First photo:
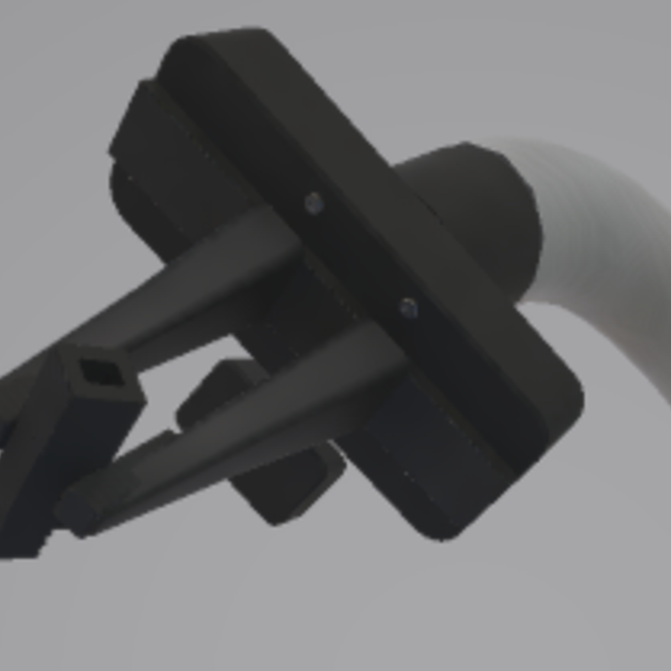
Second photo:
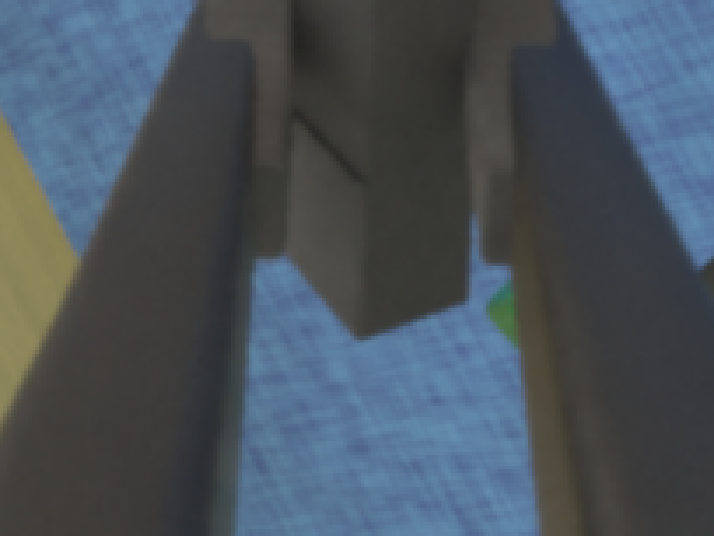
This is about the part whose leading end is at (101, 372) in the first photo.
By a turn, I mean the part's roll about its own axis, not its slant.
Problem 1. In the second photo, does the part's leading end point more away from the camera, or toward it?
Away
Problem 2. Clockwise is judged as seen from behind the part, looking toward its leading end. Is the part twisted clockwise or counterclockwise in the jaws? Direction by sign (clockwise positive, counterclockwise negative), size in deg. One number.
-30.1
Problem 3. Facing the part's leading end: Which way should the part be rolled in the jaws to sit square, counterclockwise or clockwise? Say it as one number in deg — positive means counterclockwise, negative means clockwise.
30.1
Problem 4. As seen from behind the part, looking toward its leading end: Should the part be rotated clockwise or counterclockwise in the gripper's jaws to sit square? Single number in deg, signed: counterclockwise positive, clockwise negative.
-30.1
